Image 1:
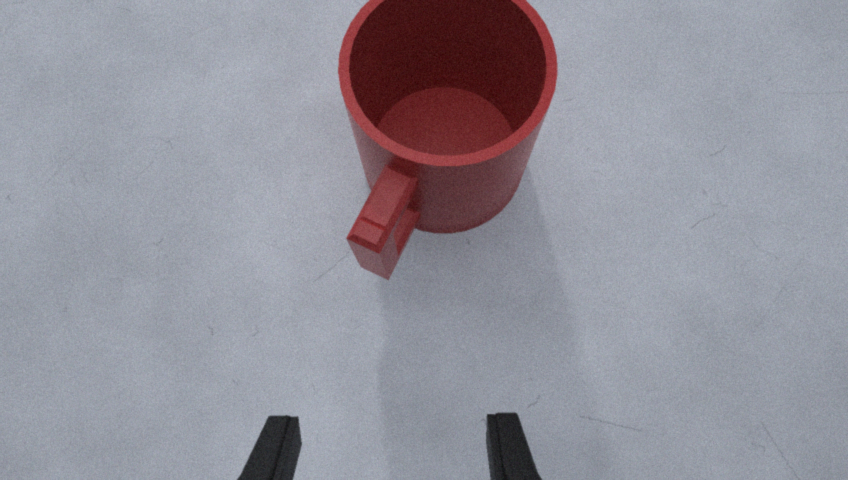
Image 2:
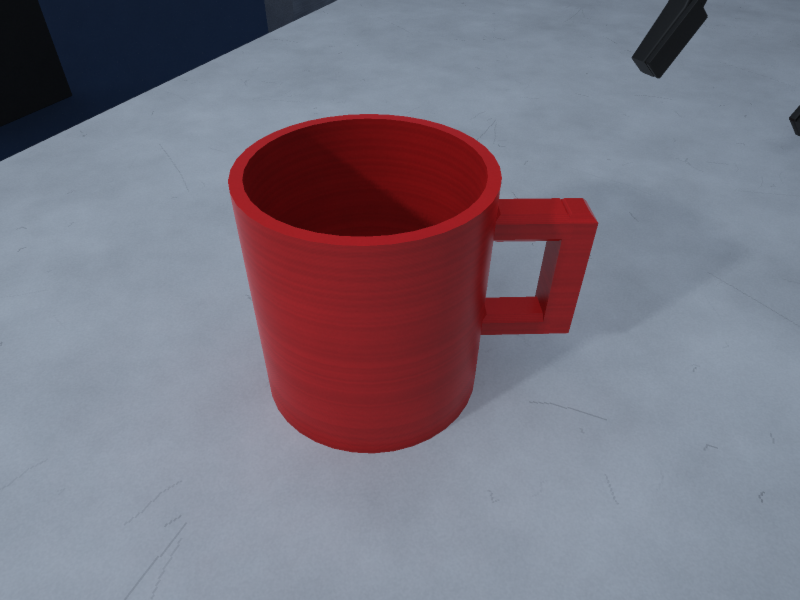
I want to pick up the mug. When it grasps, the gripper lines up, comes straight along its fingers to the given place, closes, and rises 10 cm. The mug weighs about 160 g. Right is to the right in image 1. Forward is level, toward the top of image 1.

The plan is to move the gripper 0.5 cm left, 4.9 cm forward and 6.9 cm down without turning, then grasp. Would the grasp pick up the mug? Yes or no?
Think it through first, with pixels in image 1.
Open fingertips: (329, 293) and (454, 292)
Their height above the table: 1.1 cm
Way in: clear.
Between the pads: nothing. They close 0.4 cm to the side of it.
Answer: No
